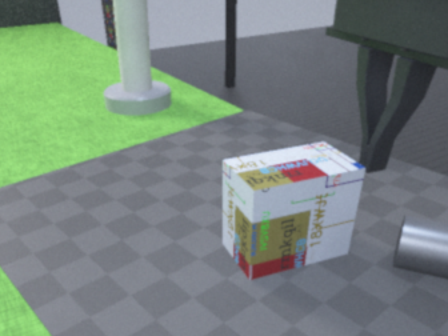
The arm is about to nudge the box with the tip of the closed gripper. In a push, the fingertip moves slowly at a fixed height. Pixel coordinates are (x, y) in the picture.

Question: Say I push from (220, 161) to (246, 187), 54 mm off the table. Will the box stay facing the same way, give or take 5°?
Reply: No
